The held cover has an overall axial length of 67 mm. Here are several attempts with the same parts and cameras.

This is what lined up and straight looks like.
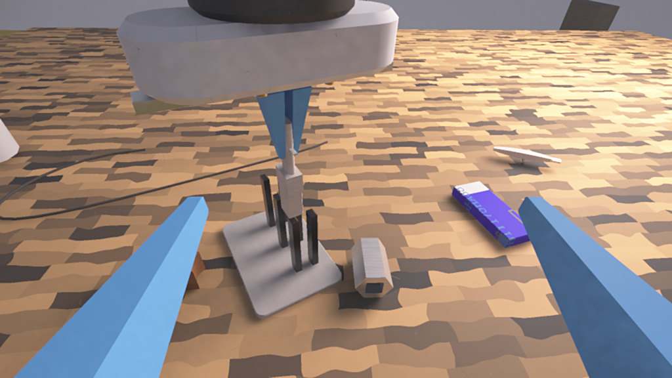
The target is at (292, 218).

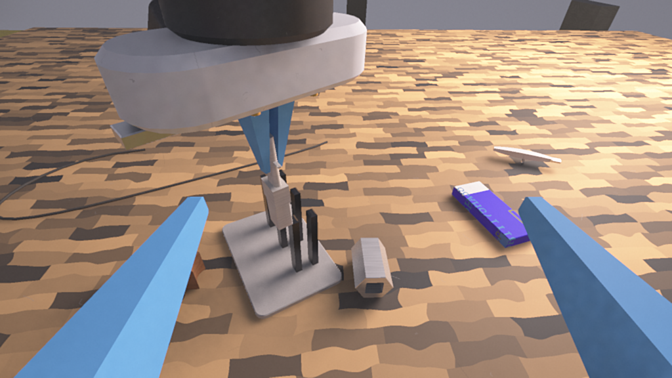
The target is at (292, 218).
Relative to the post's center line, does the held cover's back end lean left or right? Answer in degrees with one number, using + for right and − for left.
-3

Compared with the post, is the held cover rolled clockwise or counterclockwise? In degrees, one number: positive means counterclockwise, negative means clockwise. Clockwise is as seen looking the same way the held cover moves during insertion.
4

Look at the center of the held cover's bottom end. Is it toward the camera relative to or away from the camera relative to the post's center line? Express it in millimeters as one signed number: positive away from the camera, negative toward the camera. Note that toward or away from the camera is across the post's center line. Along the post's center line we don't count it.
-2.8
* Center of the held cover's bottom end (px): (281, 221)
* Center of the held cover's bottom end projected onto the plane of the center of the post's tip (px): (281, 222)

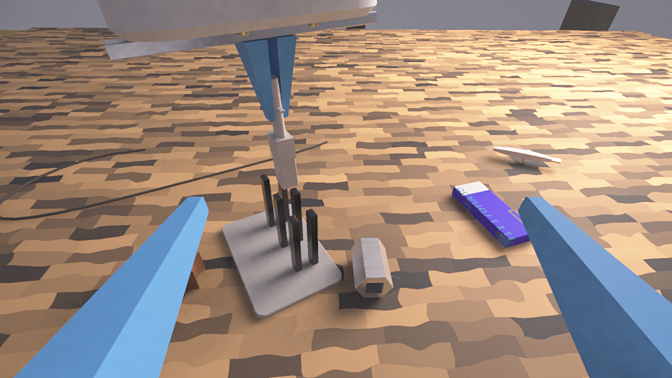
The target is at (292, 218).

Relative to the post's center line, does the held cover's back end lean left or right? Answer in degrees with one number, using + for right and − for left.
-3

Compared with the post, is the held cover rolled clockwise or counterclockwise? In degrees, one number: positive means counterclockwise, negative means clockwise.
-2

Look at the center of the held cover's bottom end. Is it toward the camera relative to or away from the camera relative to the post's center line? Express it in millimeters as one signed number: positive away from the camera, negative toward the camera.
3.4
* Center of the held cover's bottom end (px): (287, 182)
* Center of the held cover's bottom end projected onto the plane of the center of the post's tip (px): (290, 215)

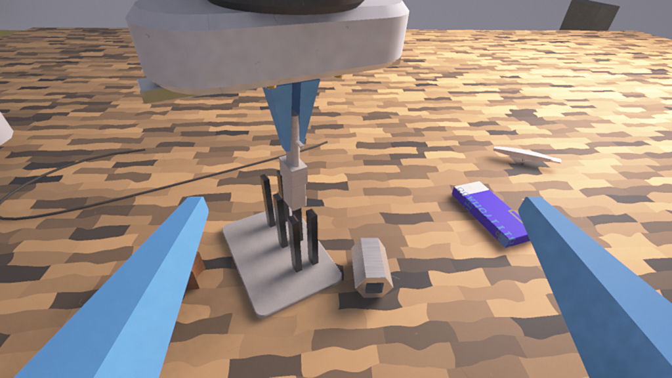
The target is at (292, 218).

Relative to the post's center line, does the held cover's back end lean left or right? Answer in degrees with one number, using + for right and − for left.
1

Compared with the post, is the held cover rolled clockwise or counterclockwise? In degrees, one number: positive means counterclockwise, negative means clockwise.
3

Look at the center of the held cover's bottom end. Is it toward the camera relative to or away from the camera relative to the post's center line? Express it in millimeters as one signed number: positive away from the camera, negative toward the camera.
2.9
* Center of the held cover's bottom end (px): (294, 202)
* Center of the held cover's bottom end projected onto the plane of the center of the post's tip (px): (295, 215)

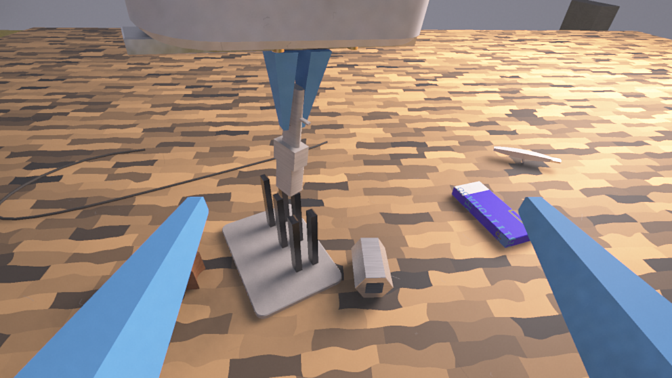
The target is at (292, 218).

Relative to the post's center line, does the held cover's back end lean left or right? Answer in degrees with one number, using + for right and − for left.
6

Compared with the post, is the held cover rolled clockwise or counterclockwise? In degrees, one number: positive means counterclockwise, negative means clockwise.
18

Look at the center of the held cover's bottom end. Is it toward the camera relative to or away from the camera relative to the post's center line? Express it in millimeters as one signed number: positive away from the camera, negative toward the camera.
-2.9
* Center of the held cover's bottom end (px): (288, 188)
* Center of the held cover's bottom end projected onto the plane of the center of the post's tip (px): (291, 221)

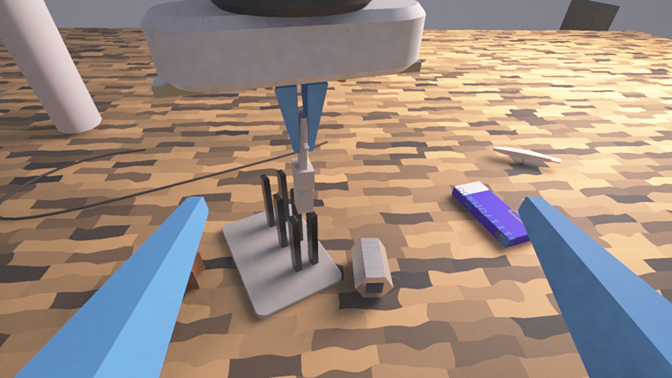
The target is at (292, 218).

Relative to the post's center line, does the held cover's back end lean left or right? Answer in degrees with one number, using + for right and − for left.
2

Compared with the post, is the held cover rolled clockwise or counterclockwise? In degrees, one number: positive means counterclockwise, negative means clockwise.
-12
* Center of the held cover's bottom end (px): (303, 206)
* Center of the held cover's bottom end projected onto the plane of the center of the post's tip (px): (304, 217)

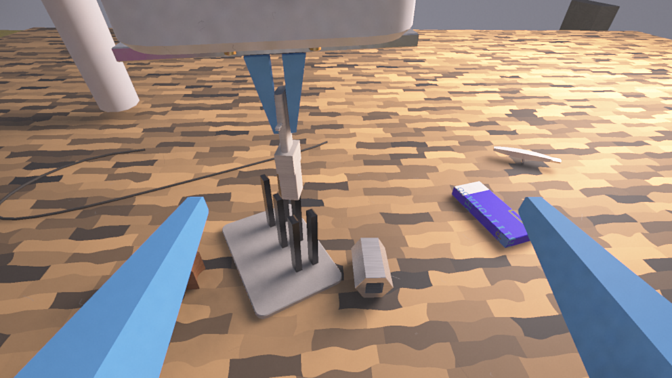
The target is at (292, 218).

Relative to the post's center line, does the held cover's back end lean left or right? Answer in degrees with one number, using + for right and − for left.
-2

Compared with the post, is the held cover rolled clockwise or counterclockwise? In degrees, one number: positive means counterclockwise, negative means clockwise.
-37

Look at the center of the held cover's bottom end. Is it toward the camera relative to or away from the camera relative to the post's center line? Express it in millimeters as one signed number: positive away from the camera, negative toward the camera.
-4.1
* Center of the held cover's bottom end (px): (292, 193)
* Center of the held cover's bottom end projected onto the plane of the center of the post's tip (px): (295, 222)

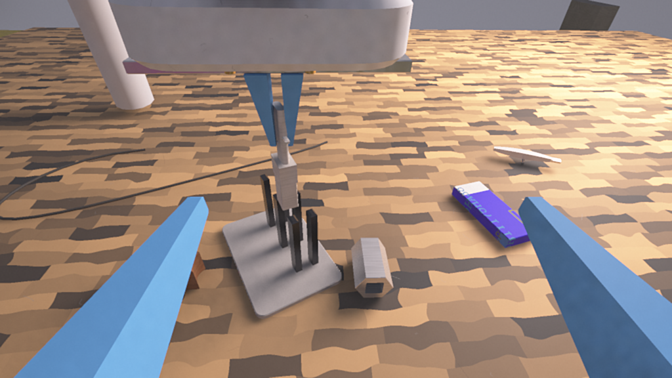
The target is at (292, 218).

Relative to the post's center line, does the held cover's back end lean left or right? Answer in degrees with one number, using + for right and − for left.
0

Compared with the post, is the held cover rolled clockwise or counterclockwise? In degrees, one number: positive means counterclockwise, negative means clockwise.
-5

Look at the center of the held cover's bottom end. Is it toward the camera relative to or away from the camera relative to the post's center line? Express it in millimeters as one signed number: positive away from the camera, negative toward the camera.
-1.4
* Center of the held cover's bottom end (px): (287, 202)
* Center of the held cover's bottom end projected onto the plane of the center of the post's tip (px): (289, 219)
